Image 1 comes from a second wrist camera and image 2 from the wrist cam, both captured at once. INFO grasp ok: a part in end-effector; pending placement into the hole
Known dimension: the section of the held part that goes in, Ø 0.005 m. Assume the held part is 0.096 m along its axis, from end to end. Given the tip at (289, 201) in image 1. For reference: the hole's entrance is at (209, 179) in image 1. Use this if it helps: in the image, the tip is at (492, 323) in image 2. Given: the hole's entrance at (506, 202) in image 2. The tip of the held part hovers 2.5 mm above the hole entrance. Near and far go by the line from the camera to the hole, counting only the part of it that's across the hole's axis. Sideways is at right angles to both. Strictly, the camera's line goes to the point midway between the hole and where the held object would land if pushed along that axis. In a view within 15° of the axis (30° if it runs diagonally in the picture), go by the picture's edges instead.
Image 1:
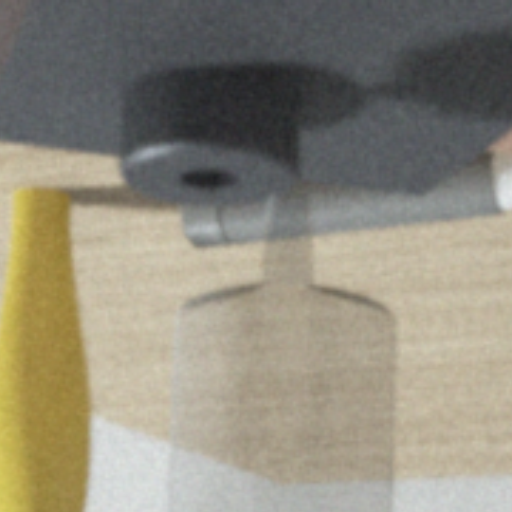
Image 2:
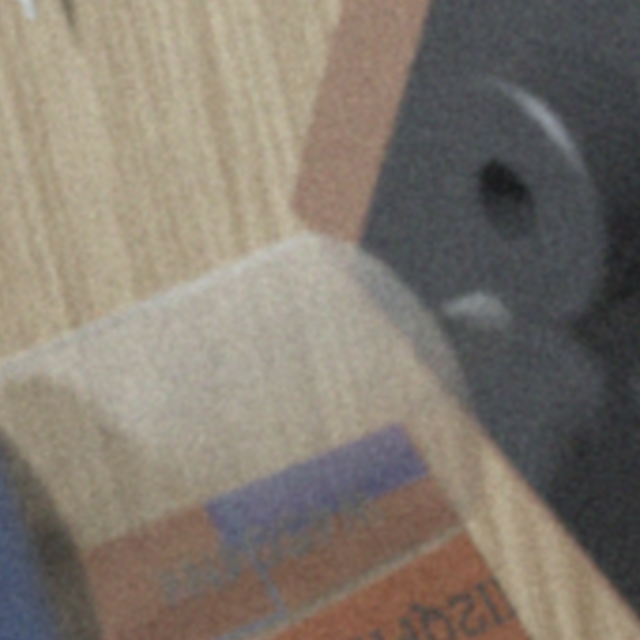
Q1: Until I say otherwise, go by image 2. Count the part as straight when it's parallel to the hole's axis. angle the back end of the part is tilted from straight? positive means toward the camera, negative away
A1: +5°
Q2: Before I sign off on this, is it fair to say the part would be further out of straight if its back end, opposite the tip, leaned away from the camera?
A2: No
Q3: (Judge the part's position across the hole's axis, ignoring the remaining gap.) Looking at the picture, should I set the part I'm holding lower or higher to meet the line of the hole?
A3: higher
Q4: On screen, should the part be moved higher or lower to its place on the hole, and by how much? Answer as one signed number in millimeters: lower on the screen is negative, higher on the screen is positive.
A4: +6.8 mm
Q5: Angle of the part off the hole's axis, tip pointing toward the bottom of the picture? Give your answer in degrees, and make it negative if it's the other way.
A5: -3
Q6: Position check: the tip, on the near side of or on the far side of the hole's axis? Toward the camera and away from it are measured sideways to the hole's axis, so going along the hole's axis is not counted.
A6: far side
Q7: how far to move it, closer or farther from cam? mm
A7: closer, 3.6 mm
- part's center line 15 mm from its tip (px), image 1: (284, 360)
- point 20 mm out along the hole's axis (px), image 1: (206, 394)
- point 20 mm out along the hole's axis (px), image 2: (250, 297)
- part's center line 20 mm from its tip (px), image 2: (257, 438)
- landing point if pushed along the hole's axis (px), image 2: (522, 311)
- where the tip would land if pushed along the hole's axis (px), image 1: (290, 174)
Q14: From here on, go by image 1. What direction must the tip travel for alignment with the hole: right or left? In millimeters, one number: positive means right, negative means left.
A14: -7.5
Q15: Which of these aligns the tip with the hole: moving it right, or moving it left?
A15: left
